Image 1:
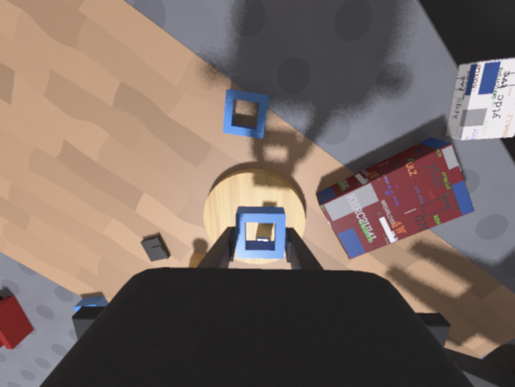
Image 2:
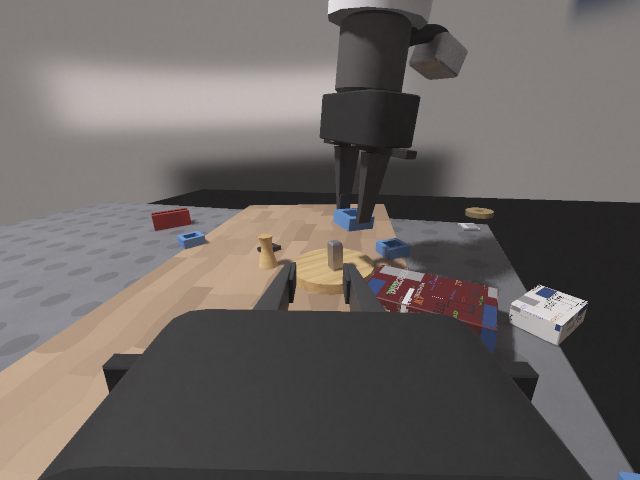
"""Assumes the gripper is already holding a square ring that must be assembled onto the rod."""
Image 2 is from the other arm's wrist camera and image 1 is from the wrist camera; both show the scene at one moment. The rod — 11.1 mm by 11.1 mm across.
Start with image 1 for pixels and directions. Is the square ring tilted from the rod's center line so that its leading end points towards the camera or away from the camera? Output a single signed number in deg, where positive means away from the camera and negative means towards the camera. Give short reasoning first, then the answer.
Leading end at (260, 227)
10 mm back along its center line: (260, 234)
If it were straight, that would be at (258, 236)
The difference has a component of 1.4 px towards the camera
At about 1.42 px/mm, that's 1.4 / 1.42 = 1.0 mm
Its tail end leans asin(1.0 / 10) = 6° that way, so its leading end points away from the camera
Answer: 6
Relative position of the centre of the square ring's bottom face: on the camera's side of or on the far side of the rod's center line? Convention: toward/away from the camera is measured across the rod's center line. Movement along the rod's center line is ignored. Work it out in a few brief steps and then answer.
Image 1: leading end at (260, 227), rod at (262, 244)
Image 2: leading end at (352, 225), rod at (334, 241)
Let g be the gap along the axis, d the offset away from image 1's camera, and s the offset to the right in image 1
s ≈ -3.5 mm
In image 1 it looks -10.1 mm out along the axis: 0.56 g + 0.83 d + 0.01 s = -10.1
In image 2 it looks 16.0 mm out along the axis: 0.93 g - 0.13 d - 0.34 s = 16.0
Solving: g = 13.0 mm, d = -20.9 mm
Answer: camera's side
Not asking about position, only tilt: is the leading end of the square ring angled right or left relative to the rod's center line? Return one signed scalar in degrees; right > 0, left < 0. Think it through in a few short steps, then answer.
Leading end at (260, 227)
10 mm back along its center line: (260, 234)
If it were straight, that would be at (258, 236)
The difference has a component of 1.3 px right
At about 1.65 px/mm, that's 1.3 / 1.65 = 0.8 mm
Its tail end leans asin(0.8 / 10) = 5° that way, so its leading end points left
Answer: -5
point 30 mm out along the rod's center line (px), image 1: (258, 272)
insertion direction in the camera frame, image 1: [0.11, -0.37, 0.92]
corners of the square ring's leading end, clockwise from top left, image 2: (332, 221), (356, 219), (373, 228), (348, 231)
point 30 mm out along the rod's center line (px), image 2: (334, 211)
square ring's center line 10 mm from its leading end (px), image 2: (353, 215)
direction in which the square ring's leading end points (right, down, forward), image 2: [-0.07, 0.94, 0.34]
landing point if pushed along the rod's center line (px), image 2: (352, 237)
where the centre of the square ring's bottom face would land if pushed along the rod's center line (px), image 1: (262, 218)
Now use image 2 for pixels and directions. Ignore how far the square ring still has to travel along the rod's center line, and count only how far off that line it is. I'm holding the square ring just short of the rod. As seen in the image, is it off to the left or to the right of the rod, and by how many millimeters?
To the right, 17.7 mm
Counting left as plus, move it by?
17.7 mm
